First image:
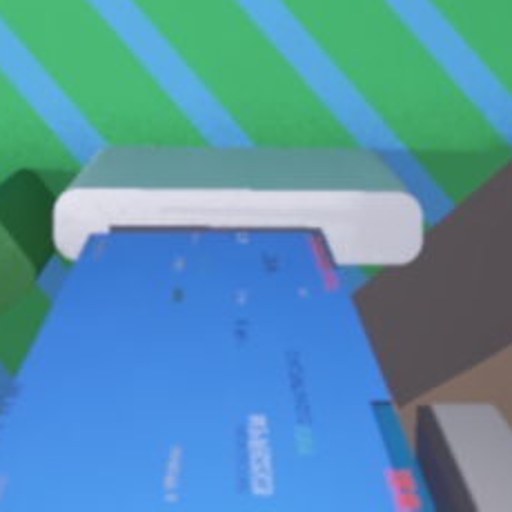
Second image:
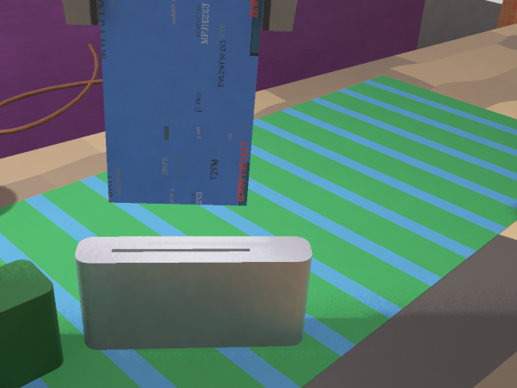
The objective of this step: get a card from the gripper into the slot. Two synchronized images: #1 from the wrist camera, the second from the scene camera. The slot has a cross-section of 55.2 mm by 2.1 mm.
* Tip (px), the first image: (207, 234)
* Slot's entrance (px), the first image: (214, 229)
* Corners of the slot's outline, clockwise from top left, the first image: (109, 224), (321, 226), (321, 234), (109, 232)
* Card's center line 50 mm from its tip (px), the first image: (200, 356)
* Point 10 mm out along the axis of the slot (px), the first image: (213, 244)
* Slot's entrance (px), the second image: (181, 250)
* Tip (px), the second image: (178, 203)
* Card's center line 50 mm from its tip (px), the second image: (180, 83)
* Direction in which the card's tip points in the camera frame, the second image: [-0.08, 0.86, 0.51]
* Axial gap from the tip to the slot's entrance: 18.3 mm
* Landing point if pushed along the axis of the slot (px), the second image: (179, 242)
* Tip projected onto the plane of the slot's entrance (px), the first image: (210, 207)
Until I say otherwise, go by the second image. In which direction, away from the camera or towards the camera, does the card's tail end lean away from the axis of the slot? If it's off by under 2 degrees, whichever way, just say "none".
none
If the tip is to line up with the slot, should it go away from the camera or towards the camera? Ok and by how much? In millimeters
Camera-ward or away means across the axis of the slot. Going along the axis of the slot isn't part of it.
Towards, 5.8 mm
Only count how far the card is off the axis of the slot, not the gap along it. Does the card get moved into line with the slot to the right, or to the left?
right
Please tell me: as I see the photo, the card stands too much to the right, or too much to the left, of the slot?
Too much to the left
